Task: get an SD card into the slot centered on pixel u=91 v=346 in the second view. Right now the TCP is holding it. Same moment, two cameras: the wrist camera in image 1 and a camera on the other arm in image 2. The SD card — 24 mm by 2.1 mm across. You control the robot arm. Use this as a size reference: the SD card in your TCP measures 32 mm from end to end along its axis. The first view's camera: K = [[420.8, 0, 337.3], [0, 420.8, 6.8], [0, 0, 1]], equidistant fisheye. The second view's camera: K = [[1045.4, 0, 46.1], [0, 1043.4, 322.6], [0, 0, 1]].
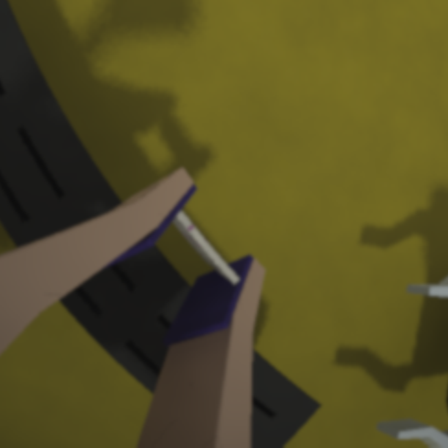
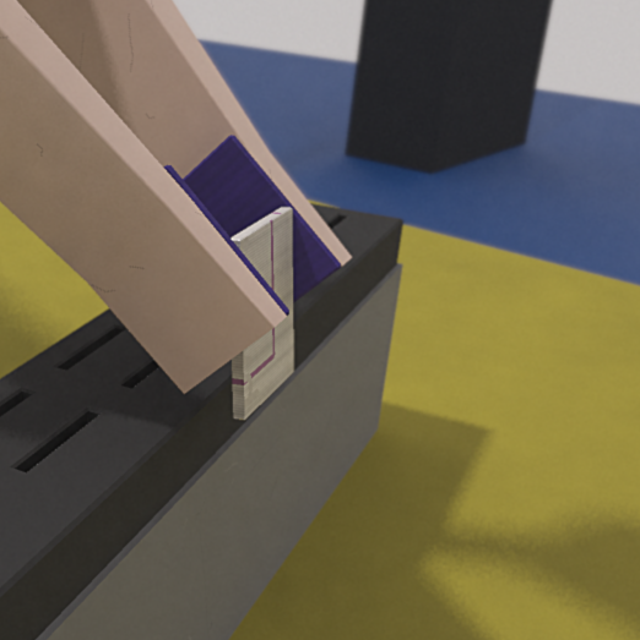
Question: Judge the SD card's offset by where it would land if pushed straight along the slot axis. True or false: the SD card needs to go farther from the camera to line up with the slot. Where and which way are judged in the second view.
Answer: True
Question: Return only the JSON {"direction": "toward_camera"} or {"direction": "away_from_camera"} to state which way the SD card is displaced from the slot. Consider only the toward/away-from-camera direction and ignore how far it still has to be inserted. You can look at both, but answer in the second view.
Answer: {"direction": "toward_camera"}
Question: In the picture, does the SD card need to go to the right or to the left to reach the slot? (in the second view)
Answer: It needs to go to the left.
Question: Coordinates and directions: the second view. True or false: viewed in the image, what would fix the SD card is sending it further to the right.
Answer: False
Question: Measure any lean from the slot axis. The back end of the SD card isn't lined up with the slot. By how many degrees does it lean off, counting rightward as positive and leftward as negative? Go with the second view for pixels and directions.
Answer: -6°
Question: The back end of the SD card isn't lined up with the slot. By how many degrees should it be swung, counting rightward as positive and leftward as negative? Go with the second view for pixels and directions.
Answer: +6°
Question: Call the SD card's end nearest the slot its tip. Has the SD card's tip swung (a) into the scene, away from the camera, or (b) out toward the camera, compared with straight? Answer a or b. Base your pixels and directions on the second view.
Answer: b
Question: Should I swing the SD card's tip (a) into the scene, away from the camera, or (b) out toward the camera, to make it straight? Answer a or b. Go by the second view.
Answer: a
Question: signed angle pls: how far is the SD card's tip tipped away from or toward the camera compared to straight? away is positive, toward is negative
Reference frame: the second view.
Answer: -4°
